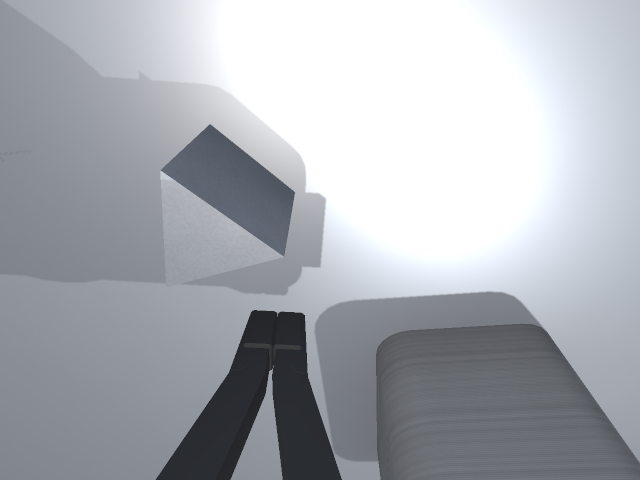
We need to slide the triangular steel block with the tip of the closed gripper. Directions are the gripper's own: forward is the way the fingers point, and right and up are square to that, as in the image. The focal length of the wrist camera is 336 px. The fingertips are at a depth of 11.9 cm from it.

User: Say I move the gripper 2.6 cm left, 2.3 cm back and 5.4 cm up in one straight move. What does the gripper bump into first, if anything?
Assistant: The triangular steel block

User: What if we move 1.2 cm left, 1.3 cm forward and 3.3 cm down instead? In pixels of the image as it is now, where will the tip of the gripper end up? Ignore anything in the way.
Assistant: [255, 353]
